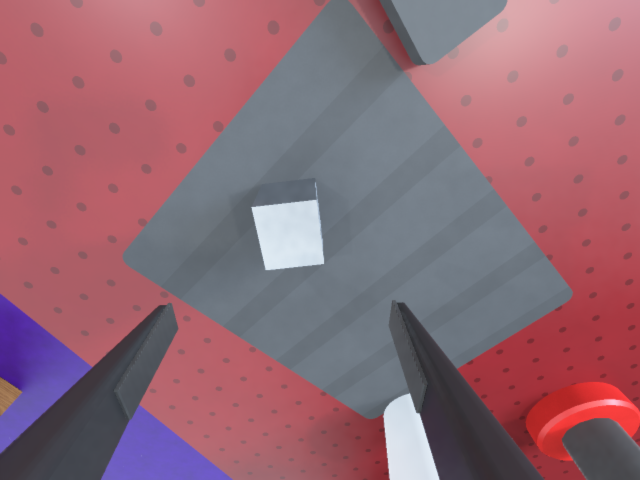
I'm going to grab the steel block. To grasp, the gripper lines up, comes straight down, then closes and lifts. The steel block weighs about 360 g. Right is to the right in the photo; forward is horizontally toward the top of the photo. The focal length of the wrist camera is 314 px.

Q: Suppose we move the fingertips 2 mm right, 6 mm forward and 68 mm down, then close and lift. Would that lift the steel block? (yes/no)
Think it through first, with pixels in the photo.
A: Open fingertips: (223, 224) and (366, 223)
Their height above the table: 26 mm
Way in: clear.
The fingers overlap it by 12 mm from their tips.
Width at the pads: 33 mm
Once gripped, the pads press on it about 5° from head-on.
Weight: about 360 g
Center of mass: (291, 222), 2 mm horizontally from the middle of where it's gripped
The pads can hold that.
Answer: yes

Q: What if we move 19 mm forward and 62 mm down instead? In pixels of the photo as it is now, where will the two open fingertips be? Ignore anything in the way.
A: (213, 205) and (366, 205)

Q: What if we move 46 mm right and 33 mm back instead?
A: (303, 376) and (489, 372)

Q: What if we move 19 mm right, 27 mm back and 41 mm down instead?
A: (252, 301) and (402, 299)

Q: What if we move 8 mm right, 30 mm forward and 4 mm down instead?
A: (185, 237) and (419, 236)
